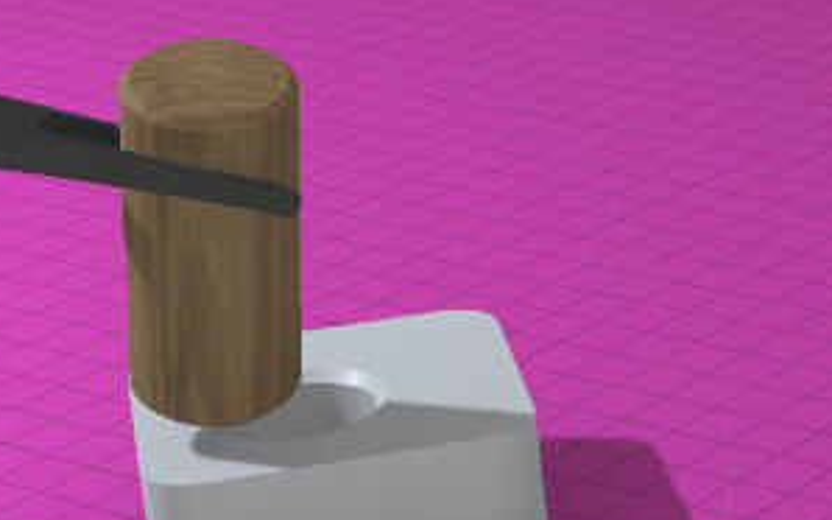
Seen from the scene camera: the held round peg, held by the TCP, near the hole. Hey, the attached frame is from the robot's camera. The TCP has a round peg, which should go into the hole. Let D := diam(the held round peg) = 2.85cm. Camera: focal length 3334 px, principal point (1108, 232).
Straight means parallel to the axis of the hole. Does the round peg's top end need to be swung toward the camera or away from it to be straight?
The top end needs to be swung away from the camera.

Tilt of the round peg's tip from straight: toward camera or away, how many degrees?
Away, 15°

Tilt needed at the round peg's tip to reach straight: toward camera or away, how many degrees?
Toward, 15°

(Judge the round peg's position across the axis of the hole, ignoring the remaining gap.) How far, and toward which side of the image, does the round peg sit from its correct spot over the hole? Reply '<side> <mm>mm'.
left 12.2mm

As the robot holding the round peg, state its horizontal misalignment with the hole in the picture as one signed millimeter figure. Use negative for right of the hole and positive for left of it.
+12.2 mm

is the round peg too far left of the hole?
yes

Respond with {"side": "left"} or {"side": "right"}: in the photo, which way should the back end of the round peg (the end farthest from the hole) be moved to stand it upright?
{"side": "left"}

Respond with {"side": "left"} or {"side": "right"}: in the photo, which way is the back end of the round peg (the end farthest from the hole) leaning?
{"side": "right"}

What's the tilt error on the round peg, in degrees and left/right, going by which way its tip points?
6° left

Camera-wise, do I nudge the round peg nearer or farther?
farther

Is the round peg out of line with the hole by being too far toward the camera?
Yes

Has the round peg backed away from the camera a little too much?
No
